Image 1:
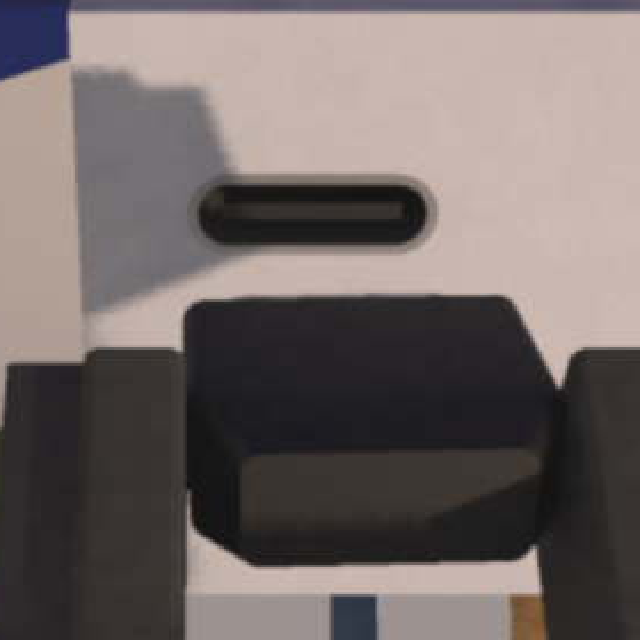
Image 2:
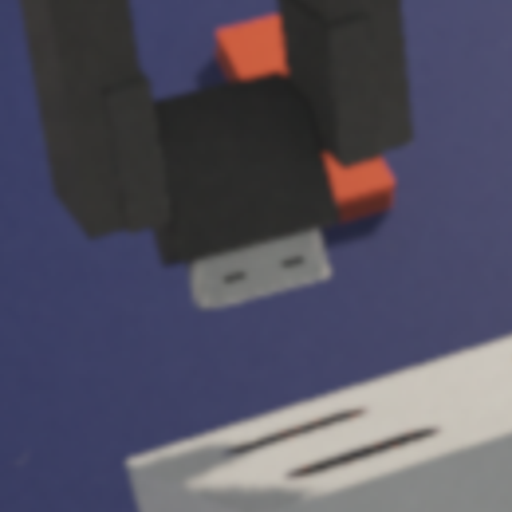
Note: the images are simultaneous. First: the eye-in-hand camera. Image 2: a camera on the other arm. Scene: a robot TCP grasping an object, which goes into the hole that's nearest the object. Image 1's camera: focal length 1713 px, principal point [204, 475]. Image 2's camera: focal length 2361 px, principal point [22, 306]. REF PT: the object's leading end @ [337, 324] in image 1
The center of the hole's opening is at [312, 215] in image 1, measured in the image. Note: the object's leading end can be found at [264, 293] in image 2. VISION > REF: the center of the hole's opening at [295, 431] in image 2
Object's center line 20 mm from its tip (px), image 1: [369, 437]
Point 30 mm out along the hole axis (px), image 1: [333, 384]
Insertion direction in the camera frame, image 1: [0.00, -0.55, 0.83]
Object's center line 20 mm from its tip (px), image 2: [229, 157]
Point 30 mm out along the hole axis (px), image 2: [240, 231]
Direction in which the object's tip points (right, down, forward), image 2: [0.25, 0.97, 0.01]
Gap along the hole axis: 20 mm
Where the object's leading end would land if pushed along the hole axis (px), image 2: [301, 430]
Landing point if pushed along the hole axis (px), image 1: [322, 215]
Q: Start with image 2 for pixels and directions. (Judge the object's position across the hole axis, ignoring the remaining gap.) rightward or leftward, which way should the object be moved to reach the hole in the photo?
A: leftward
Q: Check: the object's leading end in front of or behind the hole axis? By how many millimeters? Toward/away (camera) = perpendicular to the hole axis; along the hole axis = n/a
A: 0 mm
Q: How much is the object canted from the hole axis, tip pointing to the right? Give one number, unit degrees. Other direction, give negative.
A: -1
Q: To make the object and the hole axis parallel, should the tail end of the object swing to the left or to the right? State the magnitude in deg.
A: Left, 1°
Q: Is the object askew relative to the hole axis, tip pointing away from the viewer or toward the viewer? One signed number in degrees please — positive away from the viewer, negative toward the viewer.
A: -6
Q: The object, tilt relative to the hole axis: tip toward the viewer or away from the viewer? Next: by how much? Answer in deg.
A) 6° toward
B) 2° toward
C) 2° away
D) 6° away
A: A
